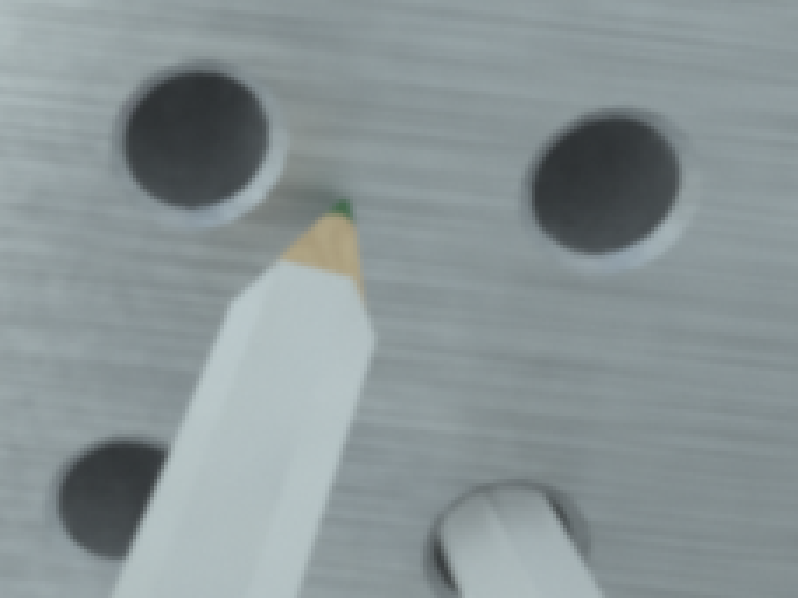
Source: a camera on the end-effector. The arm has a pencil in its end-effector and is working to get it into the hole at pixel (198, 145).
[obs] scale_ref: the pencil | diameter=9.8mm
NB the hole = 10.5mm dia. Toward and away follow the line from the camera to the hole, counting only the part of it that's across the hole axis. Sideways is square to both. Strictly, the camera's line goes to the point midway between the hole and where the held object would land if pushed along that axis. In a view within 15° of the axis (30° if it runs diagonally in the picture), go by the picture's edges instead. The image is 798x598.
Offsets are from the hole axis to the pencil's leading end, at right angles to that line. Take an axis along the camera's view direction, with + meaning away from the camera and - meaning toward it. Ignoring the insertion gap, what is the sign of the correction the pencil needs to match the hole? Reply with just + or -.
-
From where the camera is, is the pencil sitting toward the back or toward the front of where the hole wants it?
back
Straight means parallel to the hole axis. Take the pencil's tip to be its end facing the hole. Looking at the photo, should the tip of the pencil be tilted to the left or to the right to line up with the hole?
To the left.
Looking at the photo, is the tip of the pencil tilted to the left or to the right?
To the right.
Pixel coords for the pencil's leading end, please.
(345, 204)
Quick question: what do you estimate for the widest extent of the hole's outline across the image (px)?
150
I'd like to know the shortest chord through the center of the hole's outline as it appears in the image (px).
136
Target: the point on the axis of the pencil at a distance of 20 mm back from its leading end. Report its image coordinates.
(292, 350)
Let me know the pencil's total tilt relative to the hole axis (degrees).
22
